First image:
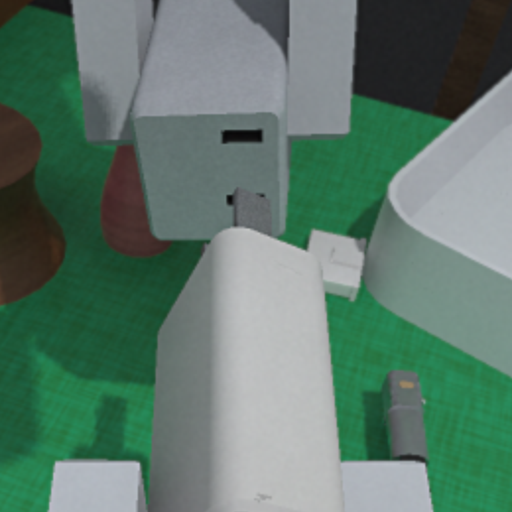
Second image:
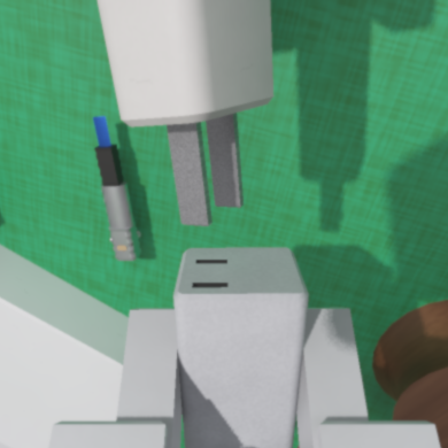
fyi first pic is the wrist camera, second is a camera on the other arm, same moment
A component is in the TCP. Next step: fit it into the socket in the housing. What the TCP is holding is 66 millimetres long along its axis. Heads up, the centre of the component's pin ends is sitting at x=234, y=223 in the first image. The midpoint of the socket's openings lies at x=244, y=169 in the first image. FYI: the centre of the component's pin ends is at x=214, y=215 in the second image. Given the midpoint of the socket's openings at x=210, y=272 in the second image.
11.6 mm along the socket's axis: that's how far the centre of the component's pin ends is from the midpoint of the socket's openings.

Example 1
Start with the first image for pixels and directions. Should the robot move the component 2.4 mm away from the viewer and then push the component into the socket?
No. That move goes the wrong way. Swing the component's rear end 5° to the left, pivoting on its tip. Twist it 30° anticlockwise, as seen from its rear end. Shift the component 2.4 mm toward the viewer. Then slide it straight in.
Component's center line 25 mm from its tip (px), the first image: x=236, y=331
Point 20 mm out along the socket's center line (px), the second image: x=208, y=174
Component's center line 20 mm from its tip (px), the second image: x=201, y=104
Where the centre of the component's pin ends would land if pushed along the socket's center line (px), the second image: x=215, y=268
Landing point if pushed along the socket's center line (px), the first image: x=240, y=180
